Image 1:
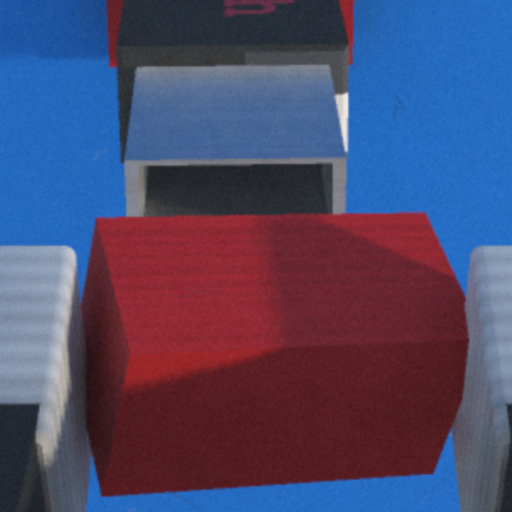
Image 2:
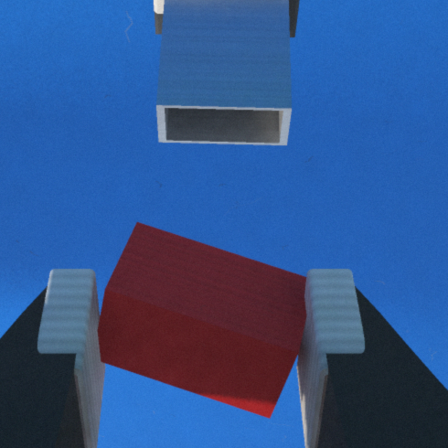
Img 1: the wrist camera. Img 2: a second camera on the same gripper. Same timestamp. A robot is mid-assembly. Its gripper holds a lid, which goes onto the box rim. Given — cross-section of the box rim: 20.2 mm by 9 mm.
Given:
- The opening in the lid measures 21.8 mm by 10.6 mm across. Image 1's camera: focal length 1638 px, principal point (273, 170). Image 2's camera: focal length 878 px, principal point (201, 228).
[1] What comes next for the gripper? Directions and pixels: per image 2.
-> Tilt the lid's tail end 12 degrees right and 17 degrees farther from the camera, pivoting on its leading end. Twist it 9 degrees counterclockwise, as seen from its tail end. Shift the lid 0.6 mm right and 4.8 mm closer to the camera. Then slide it straight on.
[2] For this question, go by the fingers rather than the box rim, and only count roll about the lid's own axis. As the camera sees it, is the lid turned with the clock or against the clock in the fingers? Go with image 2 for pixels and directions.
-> with
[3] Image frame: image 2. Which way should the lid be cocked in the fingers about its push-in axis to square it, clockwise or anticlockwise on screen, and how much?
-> anticlockwise, 12°
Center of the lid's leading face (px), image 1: (247, 283)
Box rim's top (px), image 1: (236, 204)
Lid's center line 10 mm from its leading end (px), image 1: (279, 378)
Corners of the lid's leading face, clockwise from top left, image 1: (95, 214), (424, 209), (379, 343), (71, 355)
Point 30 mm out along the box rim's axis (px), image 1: (240, 371)
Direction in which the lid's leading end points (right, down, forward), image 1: [-0.24, -0.64, 0.73]
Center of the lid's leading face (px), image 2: (215, 284)
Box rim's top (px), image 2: (223, 125)
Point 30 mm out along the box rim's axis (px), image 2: (219, 300)
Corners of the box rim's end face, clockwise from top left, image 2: (156, 105), (291, 108), (286, 145), (158, 142)
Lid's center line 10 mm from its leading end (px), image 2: (197, 334)
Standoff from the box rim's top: 25.0 mm
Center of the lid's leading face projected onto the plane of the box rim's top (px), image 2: (218, 145)
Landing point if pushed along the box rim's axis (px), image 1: (242, 155)
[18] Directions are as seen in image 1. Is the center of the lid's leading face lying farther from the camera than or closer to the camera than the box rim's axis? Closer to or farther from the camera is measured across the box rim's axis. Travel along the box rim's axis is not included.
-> Closer
